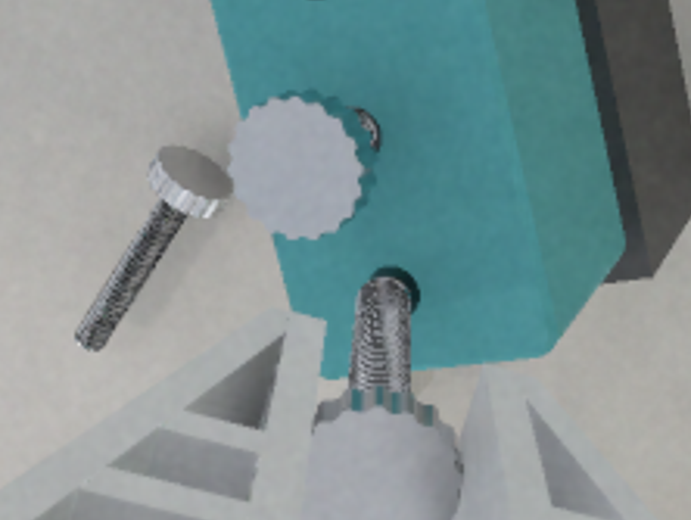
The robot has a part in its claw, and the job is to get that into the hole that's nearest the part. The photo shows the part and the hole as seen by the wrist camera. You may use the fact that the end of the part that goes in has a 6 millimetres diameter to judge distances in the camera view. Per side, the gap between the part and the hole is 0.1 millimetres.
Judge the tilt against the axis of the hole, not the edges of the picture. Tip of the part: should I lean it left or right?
Right.
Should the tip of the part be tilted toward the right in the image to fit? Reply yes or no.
yes
